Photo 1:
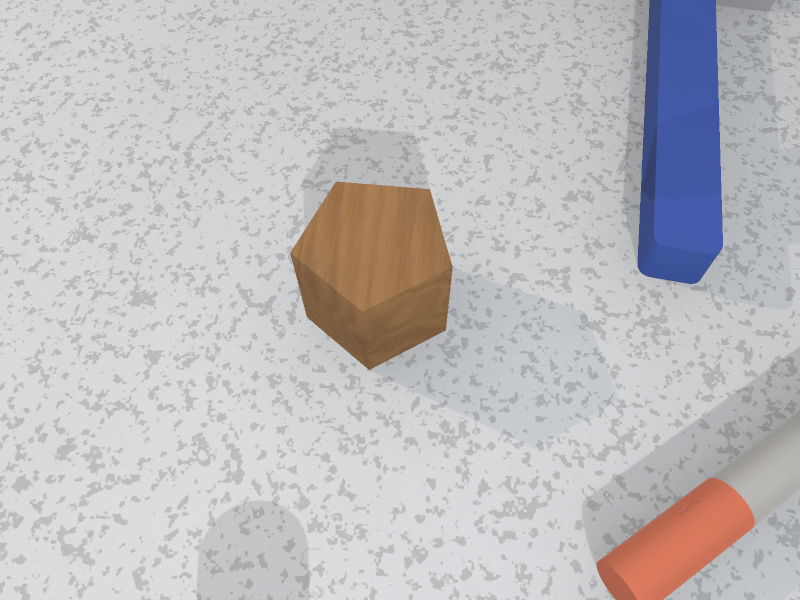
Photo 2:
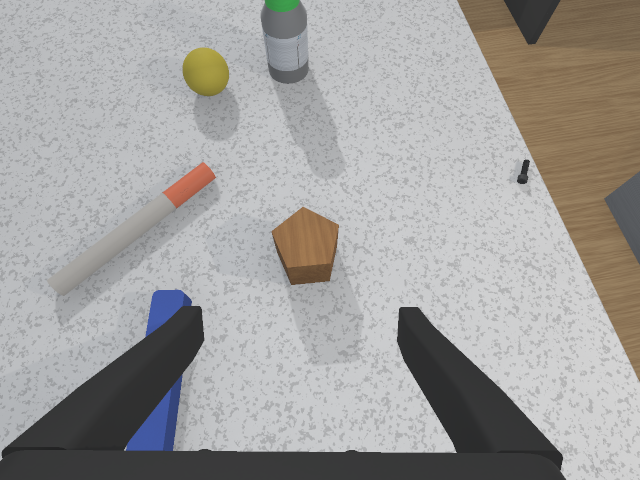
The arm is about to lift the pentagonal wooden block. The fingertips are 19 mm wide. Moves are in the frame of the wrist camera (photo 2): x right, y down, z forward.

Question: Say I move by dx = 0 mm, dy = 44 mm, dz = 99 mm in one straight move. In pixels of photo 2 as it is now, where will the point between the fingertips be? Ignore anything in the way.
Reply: (307, 356)

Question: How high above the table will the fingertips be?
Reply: -10 mm

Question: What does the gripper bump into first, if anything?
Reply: The table
